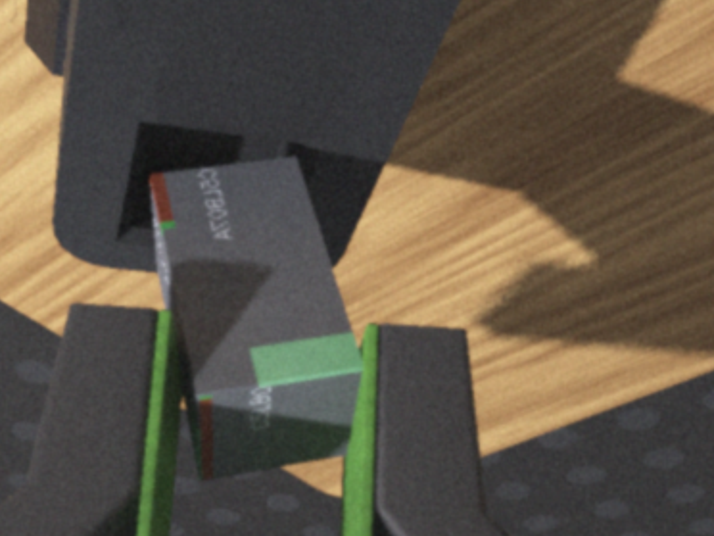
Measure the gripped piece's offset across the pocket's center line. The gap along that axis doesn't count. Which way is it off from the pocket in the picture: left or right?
Right
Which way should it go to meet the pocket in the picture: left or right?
Left
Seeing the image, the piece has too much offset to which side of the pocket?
The right
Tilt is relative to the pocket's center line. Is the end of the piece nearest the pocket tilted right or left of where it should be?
left
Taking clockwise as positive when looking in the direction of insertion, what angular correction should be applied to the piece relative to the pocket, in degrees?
11°
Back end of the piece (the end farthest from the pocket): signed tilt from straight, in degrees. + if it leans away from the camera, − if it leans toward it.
-2°
